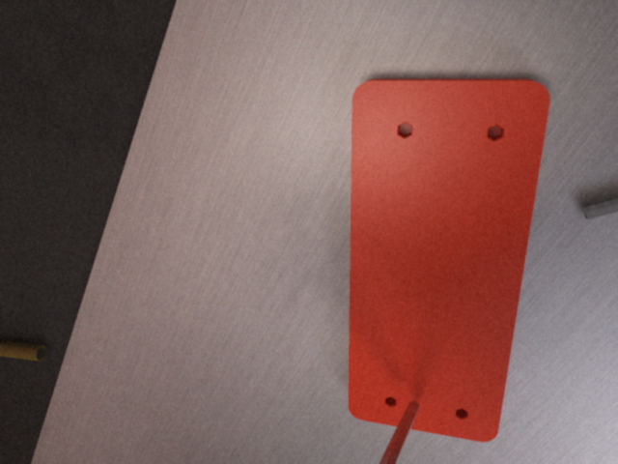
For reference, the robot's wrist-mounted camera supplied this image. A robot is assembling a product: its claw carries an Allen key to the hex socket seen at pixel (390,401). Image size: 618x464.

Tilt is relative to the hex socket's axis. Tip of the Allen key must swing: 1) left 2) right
1
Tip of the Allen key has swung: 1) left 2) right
2
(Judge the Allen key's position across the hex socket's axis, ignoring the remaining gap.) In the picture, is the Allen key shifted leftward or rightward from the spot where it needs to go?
It's shifted rightward.
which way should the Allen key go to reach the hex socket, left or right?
left
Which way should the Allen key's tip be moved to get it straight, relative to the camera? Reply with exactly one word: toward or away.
toward
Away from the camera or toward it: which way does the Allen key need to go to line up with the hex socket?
away
